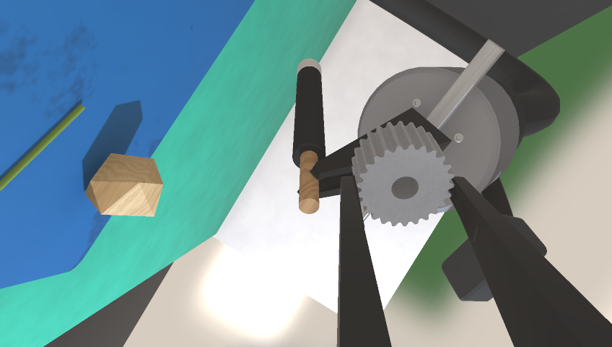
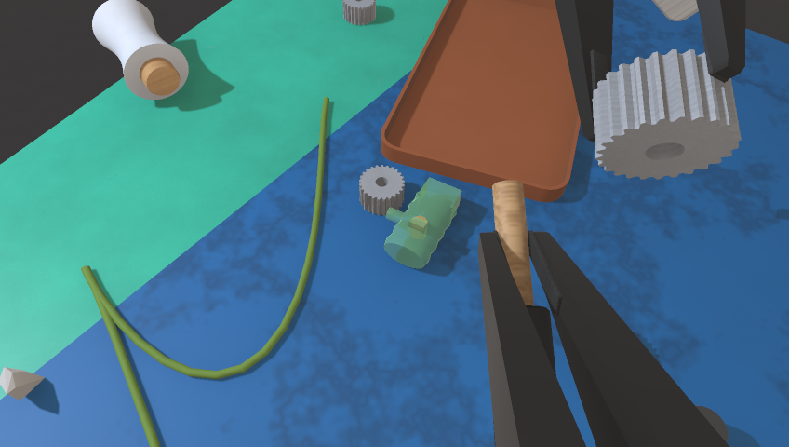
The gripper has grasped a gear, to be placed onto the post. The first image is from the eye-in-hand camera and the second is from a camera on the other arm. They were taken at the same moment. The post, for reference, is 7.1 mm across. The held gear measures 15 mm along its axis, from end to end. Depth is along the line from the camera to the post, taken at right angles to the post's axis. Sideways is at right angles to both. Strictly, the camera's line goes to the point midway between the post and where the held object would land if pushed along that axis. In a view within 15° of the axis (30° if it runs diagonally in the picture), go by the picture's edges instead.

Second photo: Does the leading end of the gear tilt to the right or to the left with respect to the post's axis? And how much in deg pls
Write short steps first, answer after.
Leading end at (664, 151)
10 mm back along its center line: (660, 110)
If it were straight, that would be at (656, 109)
The difference has a component of 3.6 px to the right
At about 5.22 px/mm, that's 3.6 / 5.22 = 0.7 mm
Its rear end leans asin(0.7 / 10) = 4° that way, so its leading end points to the left
Answer: 4 degrees left
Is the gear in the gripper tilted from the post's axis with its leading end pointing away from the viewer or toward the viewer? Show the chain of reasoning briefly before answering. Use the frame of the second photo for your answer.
Leading end at (664, 151)
10 mm back along its center line: (660, 110)
If it were straight, that would be at (656, 109)
The difference has a component of 1.7 px away from the viewer
At about 2.23 px/mm, that's 1.7 / 2.23 = 0.8 mm
Its rear end leans asin(0.8 / 10) = 5° that way, so its leading end points toward the viewer
Answer: toward
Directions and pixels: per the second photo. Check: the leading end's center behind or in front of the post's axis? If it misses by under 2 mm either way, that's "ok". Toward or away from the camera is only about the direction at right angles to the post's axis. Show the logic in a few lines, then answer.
The second photo: leading end at (664, 151), post at (507, 185)
The first photo: leading end at (395, 161), post at (308, 206)
Let g be the gap along the axis, d the offset away from the second photo's camera, and s the offset to the right in the second photo
s ≈ 33.1 mm
In the second photo it looks 4.0 mm out along the axis: 0.93 g - 0.36 d + 0.05 s = 4.0
In the first photo it looks 26.6 mm across the axis (right is positive): -0.66 d + 0.75 s = 26.6
Solving: g = 1.5 mm, d = -2.7 mm
Answer: in front
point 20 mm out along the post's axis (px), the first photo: (308, 250)
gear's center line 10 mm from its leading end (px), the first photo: (401, 178)
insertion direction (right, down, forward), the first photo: [0.01, -0.60, 0.80]
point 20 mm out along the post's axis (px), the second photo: (501, 109)
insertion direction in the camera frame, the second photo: [0.01, 0.95, -0.30]
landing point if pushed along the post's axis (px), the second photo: (665, 158)
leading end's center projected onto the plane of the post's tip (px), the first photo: (394, 158)
